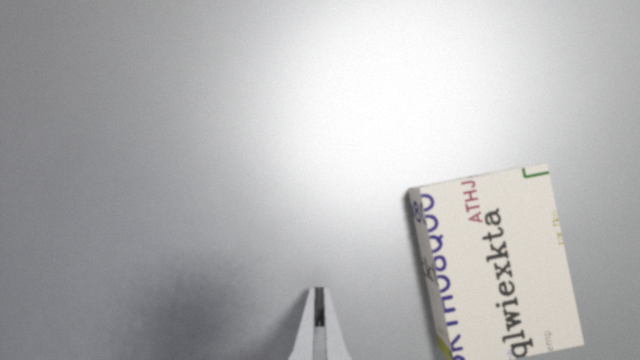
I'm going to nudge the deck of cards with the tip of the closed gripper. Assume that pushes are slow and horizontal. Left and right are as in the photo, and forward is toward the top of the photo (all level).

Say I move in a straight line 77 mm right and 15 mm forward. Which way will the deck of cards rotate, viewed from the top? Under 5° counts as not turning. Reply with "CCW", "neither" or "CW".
neither
